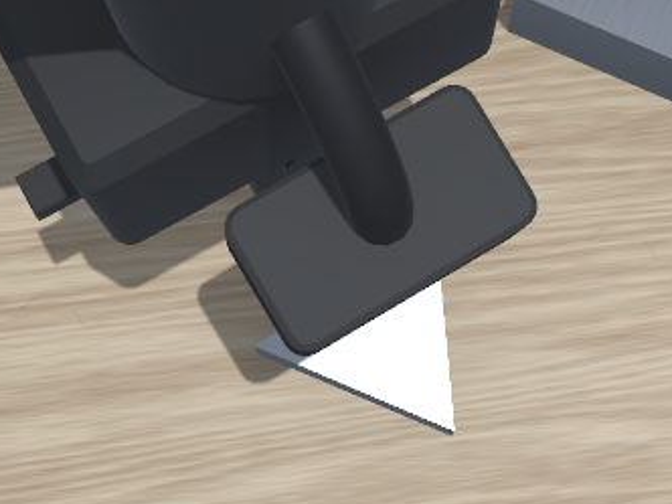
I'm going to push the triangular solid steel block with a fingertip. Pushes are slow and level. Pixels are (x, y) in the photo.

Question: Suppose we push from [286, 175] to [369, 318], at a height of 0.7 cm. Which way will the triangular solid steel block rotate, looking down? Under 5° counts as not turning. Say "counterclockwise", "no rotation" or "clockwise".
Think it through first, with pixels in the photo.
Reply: In the photo, it goes mostly down.
The center of mass is at [381, 340].
The push's line passes through the center of mass.
Pushing down, through the center of mass, slides it with almost no turn.
Answer: no rotation
